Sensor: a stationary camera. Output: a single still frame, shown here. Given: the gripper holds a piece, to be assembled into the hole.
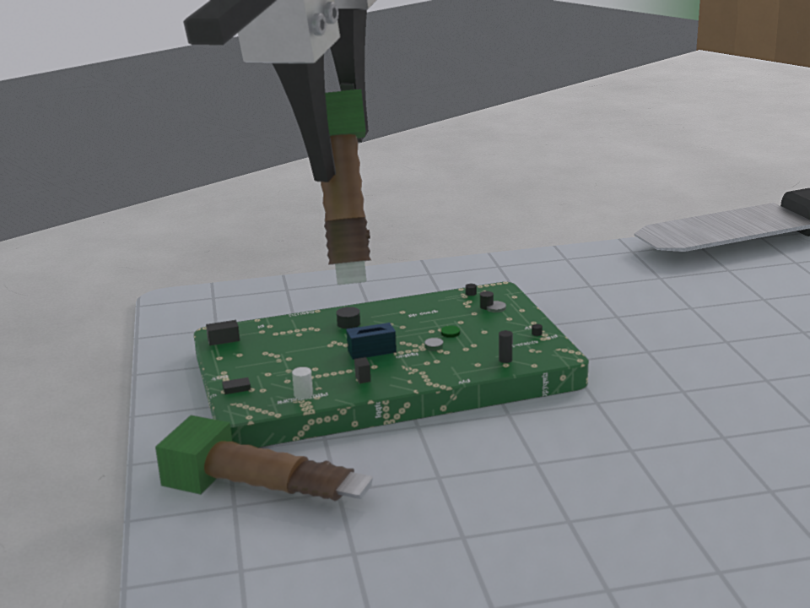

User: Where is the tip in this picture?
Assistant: (352, 283)

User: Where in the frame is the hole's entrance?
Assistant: (370, 330)

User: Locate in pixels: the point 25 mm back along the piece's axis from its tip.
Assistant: (342, 195)

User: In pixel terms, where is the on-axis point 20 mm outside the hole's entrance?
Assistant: (367, 266)

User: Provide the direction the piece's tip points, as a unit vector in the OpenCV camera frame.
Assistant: [0.10, 0.99, 0.01]

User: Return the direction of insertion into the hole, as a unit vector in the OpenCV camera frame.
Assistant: [0.03, 0.91, 0.42]

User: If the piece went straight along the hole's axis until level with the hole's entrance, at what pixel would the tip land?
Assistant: (354, 332)

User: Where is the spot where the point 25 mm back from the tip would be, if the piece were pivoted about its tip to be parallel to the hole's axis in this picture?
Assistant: (347, 200)

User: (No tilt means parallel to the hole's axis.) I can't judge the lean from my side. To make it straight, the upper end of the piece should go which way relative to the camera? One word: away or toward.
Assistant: toward

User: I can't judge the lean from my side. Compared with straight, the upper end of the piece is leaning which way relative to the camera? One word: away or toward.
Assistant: away

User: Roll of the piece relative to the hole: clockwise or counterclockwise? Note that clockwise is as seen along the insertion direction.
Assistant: Clockwise

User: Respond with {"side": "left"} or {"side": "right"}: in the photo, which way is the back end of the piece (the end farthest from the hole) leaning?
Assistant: {"side": "left"}

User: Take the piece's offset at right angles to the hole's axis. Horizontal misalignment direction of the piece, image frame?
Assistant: left
